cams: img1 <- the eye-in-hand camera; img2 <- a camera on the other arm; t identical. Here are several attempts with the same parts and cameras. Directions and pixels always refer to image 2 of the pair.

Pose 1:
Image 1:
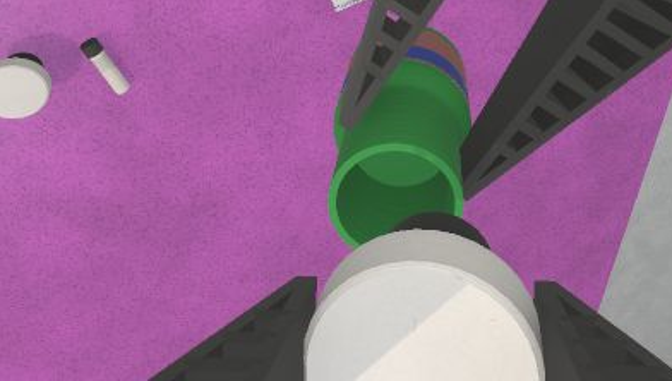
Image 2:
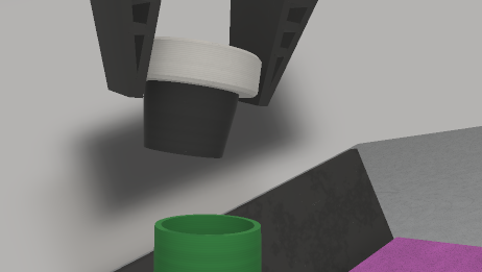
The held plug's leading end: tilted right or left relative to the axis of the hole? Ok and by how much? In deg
8 degrees left
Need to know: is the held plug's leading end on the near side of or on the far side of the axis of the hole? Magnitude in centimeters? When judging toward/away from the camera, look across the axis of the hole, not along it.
0.6 cm to the near side
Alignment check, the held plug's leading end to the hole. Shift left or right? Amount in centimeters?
0.7 cm right
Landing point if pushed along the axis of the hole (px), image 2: (182, 227)

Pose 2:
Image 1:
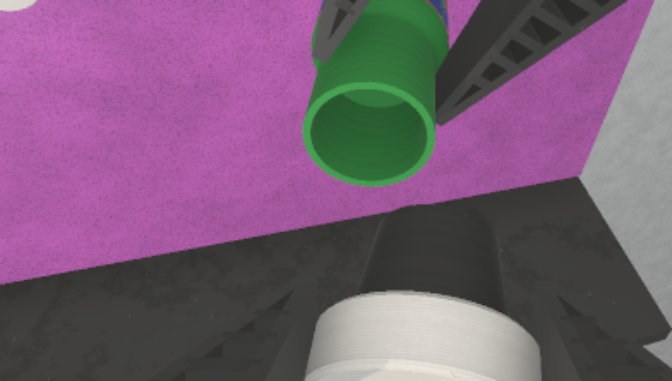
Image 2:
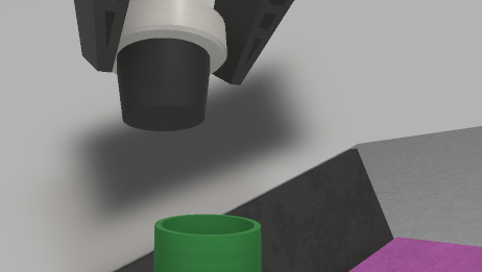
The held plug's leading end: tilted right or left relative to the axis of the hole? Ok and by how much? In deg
2 degrees right
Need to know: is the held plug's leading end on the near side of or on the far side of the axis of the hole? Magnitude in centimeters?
0.9 cm to the near side
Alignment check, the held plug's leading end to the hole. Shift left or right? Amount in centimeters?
1.3 cm right
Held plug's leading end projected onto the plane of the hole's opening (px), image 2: (161, 230)

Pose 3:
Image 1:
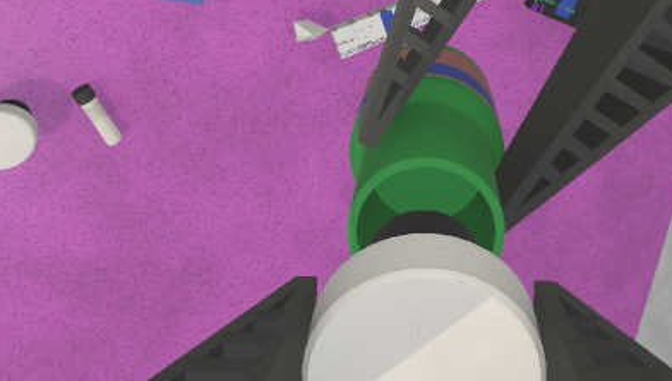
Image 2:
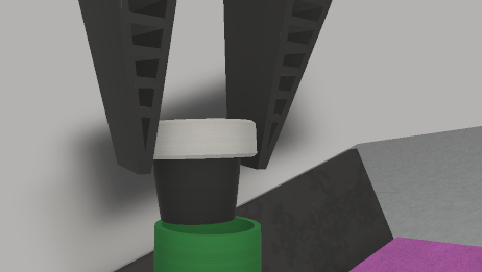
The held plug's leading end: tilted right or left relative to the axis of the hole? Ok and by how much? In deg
2 degrees right
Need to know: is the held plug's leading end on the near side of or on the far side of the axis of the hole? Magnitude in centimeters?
0.5 cm to the far side
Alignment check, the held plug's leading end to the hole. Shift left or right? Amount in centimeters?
0.3 cm right
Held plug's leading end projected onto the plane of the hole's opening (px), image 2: (198, 220)

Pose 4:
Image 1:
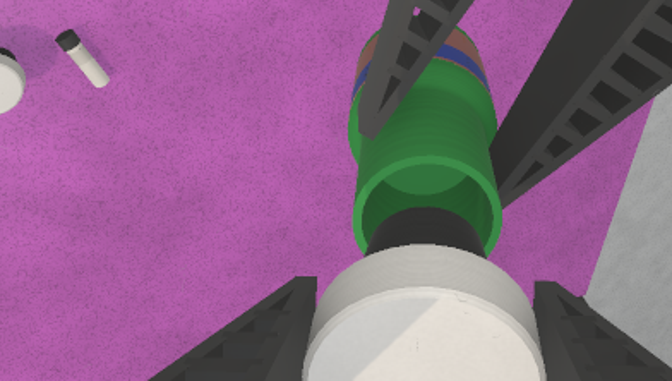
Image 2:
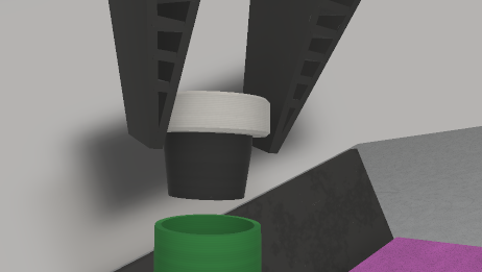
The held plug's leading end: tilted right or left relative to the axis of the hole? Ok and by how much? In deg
1 degree left
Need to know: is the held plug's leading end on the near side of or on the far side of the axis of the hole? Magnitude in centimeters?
0.2 cm to the far side
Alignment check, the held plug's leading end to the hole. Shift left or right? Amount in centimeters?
0.0 cm
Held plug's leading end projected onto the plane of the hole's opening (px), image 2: (206, 222)

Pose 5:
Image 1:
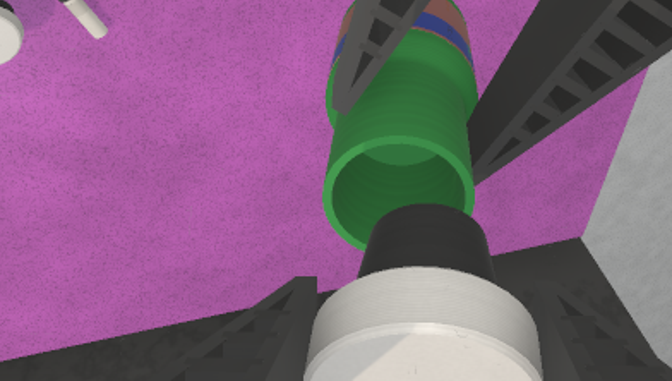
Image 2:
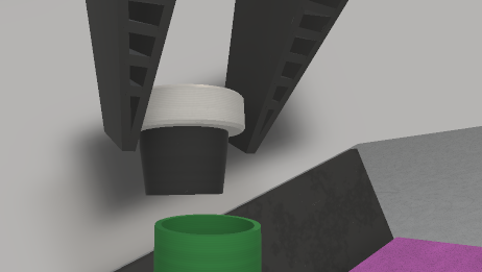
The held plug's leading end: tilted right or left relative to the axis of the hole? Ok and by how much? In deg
1 degree right
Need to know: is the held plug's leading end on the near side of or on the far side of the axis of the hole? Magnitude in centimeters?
0.0 cm
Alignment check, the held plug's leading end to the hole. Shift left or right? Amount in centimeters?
0.7 cm right
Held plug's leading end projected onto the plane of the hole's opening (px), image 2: (184, 223)

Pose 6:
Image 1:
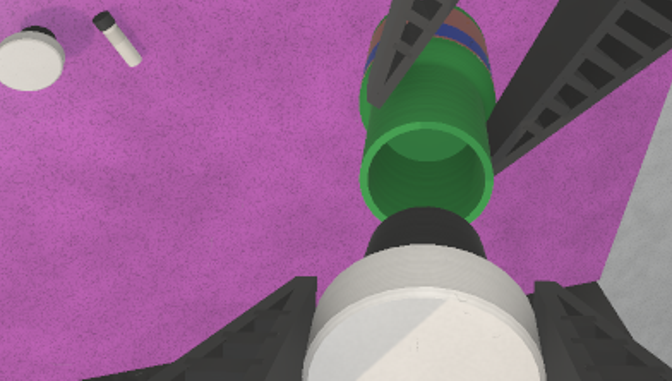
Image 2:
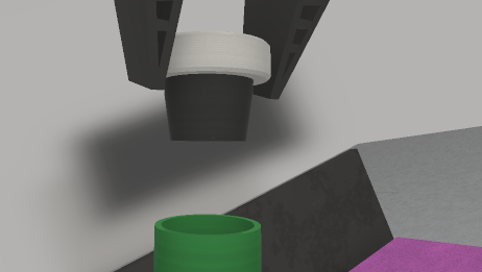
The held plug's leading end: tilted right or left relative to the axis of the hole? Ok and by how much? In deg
0 degrees
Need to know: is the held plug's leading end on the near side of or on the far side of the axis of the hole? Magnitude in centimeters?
0.0 cm
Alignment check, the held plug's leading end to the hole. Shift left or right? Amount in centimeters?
0.0 cm
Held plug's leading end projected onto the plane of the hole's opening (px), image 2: (207, 223)
